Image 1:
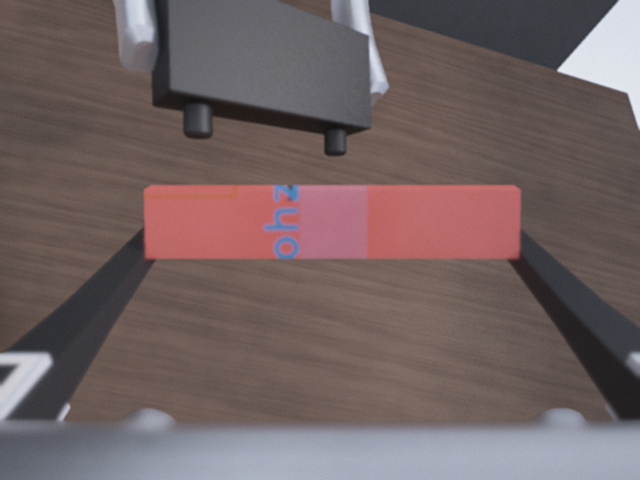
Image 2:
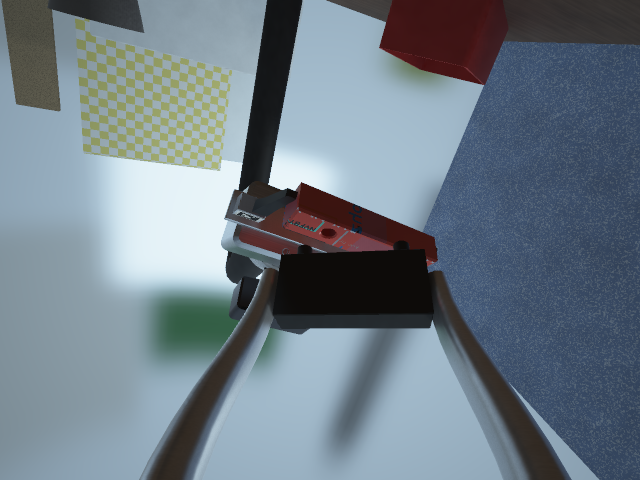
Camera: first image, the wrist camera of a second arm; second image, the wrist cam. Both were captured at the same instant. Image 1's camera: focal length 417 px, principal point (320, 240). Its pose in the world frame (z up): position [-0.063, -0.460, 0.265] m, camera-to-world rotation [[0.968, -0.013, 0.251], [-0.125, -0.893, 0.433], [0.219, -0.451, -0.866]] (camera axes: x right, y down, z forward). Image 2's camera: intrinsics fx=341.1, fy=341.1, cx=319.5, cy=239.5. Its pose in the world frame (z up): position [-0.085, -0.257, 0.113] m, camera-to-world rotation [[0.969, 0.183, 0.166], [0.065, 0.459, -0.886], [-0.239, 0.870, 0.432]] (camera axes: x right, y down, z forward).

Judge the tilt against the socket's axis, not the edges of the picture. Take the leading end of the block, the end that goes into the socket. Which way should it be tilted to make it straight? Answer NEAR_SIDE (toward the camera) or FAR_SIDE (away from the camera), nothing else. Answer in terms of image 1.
FAR_SIDE
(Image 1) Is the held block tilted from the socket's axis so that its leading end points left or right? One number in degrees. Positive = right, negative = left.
1
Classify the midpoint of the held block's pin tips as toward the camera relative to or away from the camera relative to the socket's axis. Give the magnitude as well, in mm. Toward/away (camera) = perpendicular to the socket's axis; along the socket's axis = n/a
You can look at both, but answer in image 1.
13 mm away
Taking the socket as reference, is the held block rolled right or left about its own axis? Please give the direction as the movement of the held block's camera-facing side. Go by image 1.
Right
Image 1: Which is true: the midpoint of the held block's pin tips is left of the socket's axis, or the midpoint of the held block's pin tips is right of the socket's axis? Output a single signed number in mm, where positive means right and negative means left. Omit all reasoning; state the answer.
-15
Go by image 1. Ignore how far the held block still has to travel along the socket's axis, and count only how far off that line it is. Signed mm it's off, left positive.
15 mm
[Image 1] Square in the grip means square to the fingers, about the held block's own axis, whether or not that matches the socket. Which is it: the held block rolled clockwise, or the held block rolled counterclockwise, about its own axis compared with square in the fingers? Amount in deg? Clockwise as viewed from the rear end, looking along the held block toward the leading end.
5° counterclockwise
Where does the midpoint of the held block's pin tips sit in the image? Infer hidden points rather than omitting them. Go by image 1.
(274, 146)
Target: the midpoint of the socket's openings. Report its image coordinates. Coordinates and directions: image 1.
(333, 187)
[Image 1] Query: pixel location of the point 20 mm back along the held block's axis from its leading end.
(273, 71)
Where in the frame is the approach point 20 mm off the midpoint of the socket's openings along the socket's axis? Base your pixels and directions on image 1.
(333, 102)
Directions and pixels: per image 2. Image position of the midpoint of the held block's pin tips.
(352, 246)
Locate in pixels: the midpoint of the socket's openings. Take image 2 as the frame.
(364, 246)
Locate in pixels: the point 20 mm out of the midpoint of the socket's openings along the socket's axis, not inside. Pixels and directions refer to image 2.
(365, 282)
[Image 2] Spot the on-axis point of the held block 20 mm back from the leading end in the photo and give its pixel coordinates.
(351, 286)
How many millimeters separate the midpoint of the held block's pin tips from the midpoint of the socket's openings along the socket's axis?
12 mm
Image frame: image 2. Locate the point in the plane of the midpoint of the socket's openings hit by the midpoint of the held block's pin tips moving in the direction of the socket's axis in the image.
(352, 224)
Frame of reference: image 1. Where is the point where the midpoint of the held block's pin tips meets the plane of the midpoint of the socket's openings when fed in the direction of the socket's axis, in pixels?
(275, 191)
